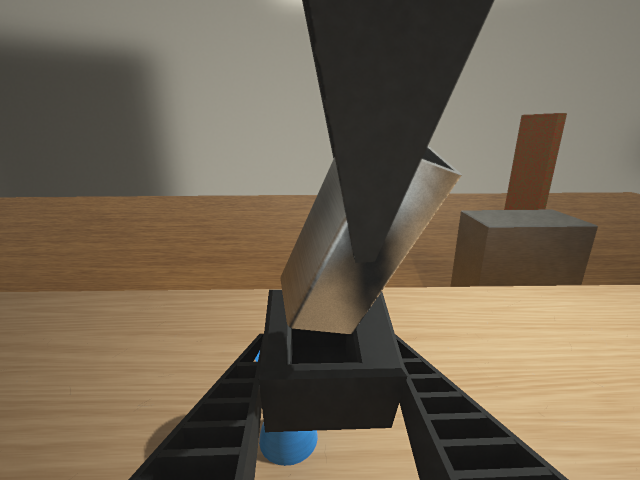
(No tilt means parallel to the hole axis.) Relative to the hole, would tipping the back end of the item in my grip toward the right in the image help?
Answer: No
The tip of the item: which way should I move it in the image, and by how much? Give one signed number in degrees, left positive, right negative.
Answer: -21°
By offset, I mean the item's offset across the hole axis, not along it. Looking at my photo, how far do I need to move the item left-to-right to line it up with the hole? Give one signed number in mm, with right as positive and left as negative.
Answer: +3 mm
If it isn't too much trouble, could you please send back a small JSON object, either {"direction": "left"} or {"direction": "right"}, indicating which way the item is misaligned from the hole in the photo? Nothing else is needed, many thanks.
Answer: {"direction": "left"}
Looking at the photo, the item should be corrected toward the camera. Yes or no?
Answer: No
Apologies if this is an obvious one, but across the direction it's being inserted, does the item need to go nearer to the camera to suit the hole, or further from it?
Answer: further
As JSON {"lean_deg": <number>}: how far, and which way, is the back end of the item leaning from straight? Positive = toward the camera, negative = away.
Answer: {"lean_deg": -2}
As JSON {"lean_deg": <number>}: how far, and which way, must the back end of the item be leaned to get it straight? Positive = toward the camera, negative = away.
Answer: {"lean_deg": 2}
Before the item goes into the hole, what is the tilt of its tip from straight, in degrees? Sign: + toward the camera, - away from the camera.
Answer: +2°
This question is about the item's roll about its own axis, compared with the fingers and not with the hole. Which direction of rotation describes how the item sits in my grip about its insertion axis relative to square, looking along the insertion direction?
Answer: Counterclockwise
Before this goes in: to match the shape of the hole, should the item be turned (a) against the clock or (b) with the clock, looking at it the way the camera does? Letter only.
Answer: b
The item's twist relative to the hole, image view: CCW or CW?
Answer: CCW
